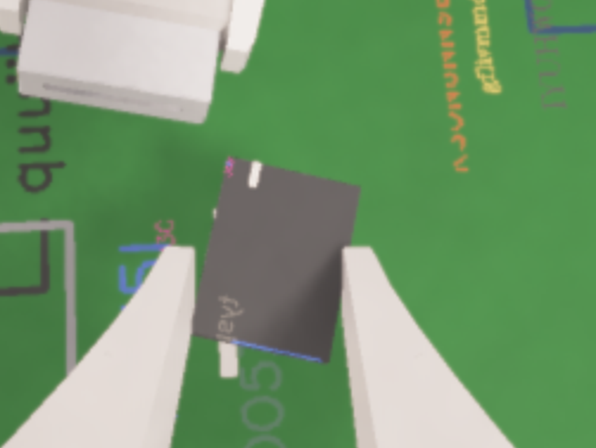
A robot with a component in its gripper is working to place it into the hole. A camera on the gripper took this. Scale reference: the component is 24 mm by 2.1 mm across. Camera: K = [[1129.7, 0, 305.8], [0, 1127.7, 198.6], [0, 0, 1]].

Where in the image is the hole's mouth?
(113, 98)
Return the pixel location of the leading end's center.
(294, 172)
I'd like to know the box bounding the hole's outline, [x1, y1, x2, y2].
[44, 83, 182, 112]
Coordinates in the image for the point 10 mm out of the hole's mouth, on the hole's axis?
(104, 150)
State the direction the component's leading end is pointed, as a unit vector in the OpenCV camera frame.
[0.18, -0.93, 0.32]
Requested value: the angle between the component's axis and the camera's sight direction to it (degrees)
70
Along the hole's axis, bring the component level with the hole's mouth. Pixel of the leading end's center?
(300, 116)
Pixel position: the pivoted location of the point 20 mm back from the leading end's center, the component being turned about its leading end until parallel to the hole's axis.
(282, 282)
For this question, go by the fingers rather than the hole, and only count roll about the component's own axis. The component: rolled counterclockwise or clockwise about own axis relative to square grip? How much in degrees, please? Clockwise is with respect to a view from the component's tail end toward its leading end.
8° clockwise
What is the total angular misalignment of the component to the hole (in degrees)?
5
